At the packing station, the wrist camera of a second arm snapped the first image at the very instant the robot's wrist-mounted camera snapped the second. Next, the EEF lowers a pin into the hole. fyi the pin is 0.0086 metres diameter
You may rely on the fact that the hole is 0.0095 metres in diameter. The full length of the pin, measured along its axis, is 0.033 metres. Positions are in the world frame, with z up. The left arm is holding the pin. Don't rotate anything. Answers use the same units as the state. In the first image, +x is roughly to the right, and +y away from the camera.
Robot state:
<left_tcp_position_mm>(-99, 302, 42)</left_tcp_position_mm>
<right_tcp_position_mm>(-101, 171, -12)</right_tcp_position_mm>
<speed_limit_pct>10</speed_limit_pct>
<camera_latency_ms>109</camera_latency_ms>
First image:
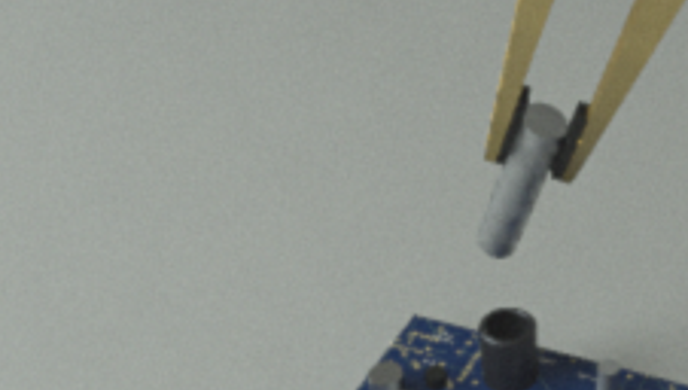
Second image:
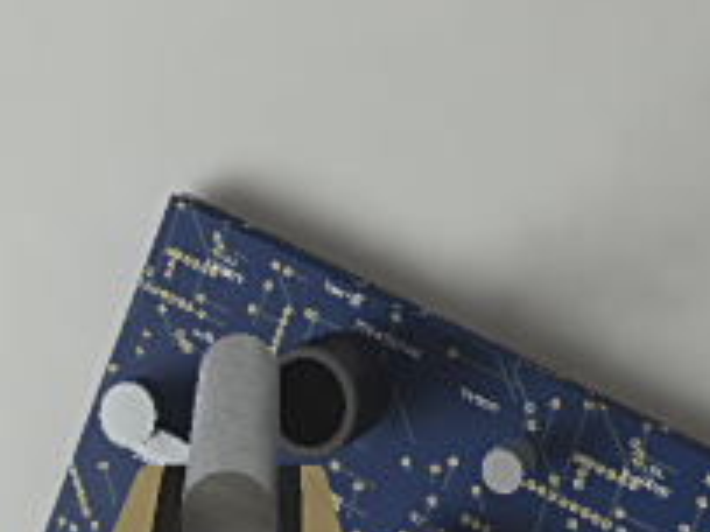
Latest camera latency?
109 ms

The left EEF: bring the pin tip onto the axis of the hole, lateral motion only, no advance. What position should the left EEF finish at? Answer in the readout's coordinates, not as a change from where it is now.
(-97, 297, 42)

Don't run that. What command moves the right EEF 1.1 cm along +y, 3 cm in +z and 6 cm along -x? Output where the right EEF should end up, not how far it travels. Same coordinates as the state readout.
(-161, 182, 18)
